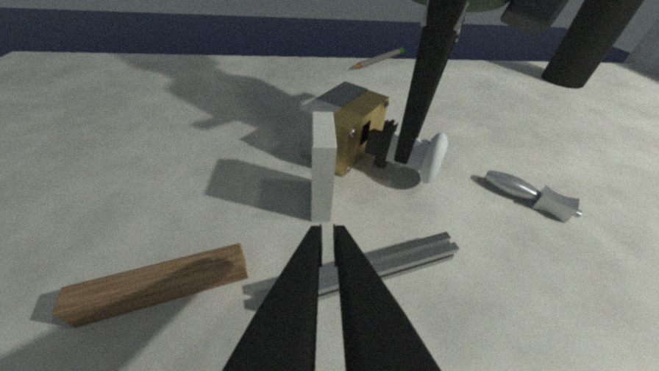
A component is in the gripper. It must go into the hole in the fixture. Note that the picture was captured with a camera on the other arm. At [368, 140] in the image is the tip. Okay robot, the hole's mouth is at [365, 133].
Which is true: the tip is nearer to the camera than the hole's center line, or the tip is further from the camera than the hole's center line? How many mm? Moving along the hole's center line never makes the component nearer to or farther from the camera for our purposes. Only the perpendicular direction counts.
Can't tell exactly from this view: probably between 1.0 mm further and 13.0 mm further. I'd look again from closer, or from another side.
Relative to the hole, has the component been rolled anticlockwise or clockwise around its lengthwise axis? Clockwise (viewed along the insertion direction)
clockwise
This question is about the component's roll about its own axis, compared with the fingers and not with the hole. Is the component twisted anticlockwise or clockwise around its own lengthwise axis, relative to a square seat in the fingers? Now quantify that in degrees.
0°
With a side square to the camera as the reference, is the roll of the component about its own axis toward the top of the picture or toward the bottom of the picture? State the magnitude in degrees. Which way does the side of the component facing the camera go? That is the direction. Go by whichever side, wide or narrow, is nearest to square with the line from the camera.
down, 14°
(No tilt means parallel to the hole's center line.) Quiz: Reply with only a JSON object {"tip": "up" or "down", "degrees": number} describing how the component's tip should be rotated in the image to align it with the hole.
{"tip": "up", "degrees": 7}
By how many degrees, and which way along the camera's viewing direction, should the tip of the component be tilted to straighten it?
7° away from the camera
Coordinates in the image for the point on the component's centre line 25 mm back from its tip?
[394, 147]
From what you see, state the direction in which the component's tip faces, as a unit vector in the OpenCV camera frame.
[-0.90, -0.31, 0.29]
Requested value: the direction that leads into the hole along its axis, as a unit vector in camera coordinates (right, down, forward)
[-0.82, -0.43, 0.38]
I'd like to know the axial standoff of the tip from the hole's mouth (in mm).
4.5 mm
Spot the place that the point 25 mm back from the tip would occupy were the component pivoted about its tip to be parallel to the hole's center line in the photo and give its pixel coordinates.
[392, 150]
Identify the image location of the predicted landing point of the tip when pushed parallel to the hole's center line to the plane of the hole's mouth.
[364, 138]
